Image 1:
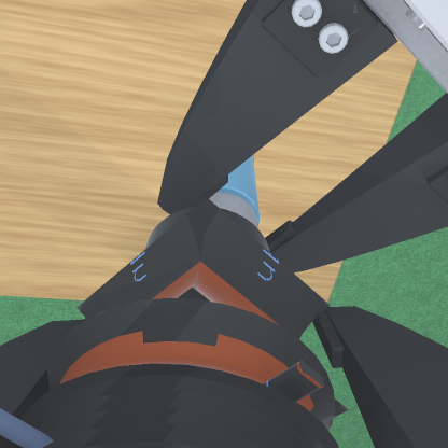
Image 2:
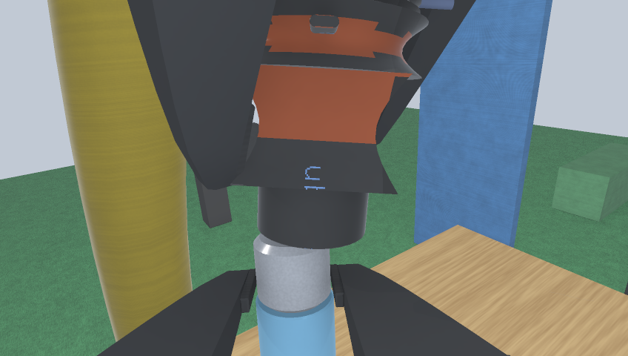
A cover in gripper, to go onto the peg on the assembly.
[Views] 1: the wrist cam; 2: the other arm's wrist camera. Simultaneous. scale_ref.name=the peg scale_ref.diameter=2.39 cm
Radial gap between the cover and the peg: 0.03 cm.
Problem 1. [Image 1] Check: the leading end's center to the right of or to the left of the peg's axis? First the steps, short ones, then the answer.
Leading end at [208, 258], peg at [218, 268]
Gap along the axis ≈ 3.3 mm
Pushed straight on, it lands at [208, 250]
Its miss has a component of 10.1 px left
Scale that way ≈ 3.72 px/mm
Offset = 10.1 / 3.72 = 2.7 mm
=> Left

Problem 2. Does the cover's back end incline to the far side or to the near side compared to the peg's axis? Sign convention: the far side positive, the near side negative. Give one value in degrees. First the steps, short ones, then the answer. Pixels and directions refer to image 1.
Leading end at [208, 258]
50 mm back along its center line: [184, 434]
If it were straight, that would be at [203, 447]
The difference has a component of 11.3 px to the near side
At about 3.07 px/mm, that's 11.3 / 3.07 = 3.7 mm
Its back end leans asin(3.7 / 50) = 4° that way, so its leading end points to the far side
=> -4

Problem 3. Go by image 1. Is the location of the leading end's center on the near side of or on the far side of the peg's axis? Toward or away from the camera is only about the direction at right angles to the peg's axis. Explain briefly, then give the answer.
Image 1: leading end at [208, 258], peg at [218, 268]
Image 2: leading end at [311, 226], peg at [290, 233]
Let g be the gap along the axis, d the offset away from image 1's camera, and s the offset to the right in image 1
s ≈ -2.7 mm
In image 1 it looks -2.6 mm out along the axis: 0.69 g + 0.73 d + 0.01 s = -2.6
In image 2 it looks 1.8 mm out along the axis: 0.93 g + 0.29 d - 0.23 s = 1.8
Solving: g = 3.4 mm, d = -6.7 mm
=> Near side

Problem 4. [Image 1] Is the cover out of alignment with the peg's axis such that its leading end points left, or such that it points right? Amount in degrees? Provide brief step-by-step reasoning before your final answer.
Leading end at [208, 258]
50 mm back along its center line: [184, 434]
If it were straight, that would be at [203, 447]
The difference has a component of 19.1 px left
At about 5.63 px/mm, that's 19.1 / 5.63 = 3.4 mm
Its back end leans asin(3.4 / 50) = 4° that way, so its leading end points right
=> Right, 4°
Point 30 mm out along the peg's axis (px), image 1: [218, 361]
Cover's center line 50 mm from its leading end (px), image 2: [321, 53]
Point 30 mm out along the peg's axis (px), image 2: [285, 138]
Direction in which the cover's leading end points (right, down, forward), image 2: [-0.06, 0.97, 0.23]
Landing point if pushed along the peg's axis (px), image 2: [311, 236]

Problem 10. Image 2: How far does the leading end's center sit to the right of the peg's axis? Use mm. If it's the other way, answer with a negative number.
+6.4
